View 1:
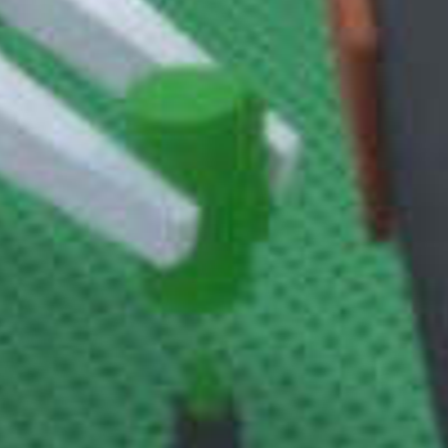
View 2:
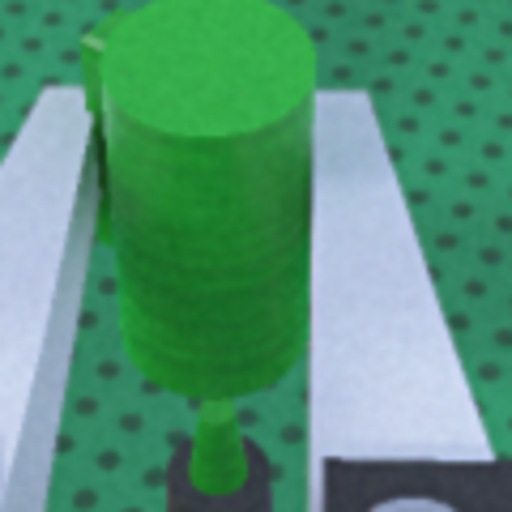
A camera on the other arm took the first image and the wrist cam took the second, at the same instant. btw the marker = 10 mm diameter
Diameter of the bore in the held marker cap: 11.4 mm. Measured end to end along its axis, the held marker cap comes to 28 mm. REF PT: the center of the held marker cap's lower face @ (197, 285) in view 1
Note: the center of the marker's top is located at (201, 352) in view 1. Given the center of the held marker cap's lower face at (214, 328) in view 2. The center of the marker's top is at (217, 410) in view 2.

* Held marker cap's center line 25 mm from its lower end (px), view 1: (186, 117)
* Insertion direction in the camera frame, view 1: [0.04, 0.90, 0.43]
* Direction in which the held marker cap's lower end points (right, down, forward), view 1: [0.04, 0.90, 0.43]
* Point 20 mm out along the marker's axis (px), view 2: (212, 247)
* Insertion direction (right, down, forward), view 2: [0.00, 0.69, 0.73]
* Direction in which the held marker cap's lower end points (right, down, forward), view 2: [0.00, 0.69, 0.73]
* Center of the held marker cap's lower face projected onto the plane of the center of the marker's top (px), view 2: (217, 410)
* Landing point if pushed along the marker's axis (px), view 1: (201, 352)
